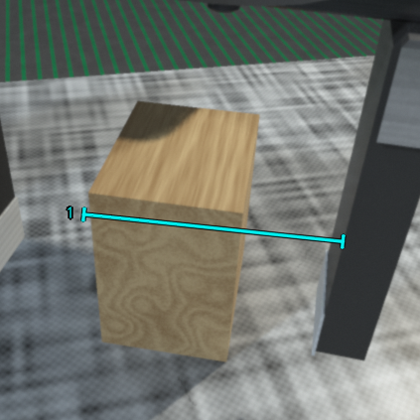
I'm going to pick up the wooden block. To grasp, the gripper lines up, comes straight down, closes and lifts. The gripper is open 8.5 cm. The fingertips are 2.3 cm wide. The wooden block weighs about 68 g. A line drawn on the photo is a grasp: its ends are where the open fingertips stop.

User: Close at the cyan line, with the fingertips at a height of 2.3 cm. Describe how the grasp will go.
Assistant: It's held firmly, and lifts cleanly.
